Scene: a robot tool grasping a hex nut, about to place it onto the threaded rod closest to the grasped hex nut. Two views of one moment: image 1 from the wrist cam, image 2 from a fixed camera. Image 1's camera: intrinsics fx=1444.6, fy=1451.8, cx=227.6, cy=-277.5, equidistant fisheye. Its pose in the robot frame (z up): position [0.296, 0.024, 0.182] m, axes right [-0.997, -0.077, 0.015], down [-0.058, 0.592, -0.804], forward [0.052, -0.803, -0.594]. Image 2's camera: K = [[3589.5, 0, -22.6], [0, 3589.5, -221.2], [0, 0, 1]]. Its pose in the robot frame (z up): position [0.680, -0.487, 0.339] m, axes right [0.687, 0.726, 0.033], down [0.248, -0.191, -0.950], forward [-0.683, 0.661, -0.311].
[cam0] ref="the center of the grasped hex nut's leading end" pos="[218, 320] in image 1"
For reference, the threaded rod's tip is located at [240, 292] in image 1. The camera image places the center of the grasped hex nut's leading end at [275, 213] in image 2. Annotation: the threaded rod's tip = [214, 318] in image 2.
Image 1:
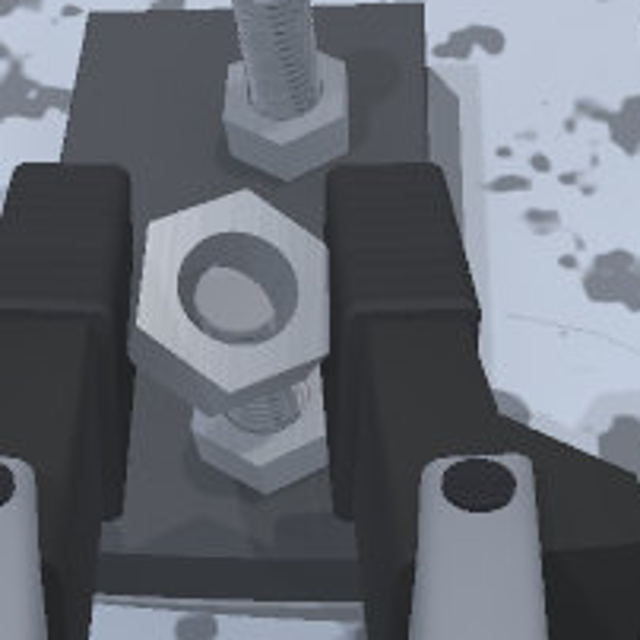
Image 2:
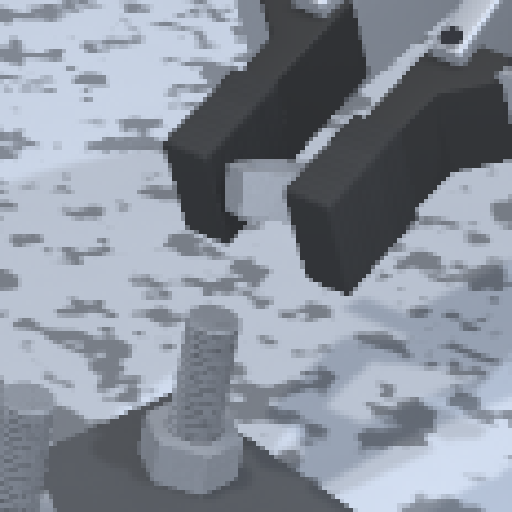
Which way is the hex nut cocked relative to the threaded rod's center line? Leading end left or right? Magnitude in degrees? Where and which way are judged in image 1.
16 deg left
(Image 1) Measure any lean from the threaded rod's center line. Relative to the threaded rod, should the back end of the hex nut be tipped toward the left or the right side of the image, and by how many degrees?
Toward the left side, 16 degrees
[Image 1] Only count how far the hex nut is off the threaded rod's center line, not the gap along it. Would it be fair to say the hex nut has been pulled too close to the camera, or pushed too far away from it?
pulled
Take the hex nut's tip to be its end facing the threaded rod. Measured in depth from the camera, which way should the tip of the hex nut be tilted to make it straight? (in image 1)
Toward the camera
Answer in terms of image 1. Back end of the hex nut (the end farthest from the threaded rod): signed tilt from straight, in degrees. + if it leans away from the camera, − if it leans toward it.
-16°
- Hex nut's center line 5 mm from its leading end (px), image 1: [229, 301]
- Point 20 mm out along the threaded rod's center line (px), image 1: [214, 180]
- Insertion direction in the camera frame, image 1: [0.12, 0.80, 0.58]
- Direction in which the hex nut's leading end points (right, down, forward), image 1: [-0.20, 0.66, 0.72]
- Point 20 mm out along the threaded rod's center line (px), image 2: [232, 221]
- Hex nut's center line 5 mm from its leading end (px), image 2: [276, 185]
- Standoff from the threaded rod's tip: 16.9 mm
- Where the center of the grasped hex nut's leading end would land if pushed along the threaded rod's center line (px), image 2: [260, 294]
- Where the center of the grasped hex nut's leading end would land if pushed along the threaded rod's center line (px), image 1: [241, 405]
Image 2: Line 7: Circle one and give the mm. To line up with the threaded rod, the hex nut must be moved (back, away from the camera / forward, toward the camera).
Forward, toward the camera, 11.1 mm
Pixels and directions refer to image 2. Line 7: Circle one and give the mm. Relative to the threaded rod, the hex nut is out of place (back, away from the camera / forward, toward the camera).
Back, away from the camera, 11.1 mm
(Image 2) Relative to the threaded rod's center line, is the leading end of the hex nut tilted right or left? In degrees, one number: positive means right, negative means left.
9
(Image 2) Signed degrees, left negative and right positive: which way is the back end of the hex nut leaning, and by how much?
-9°
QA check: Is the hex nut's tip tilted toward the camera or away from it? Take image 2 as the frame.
The tip is tilted 20° toward the camera.
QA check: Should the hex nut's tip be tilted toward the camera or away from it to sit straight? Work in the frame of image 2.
The tip should be tilted 20° away from the camera.
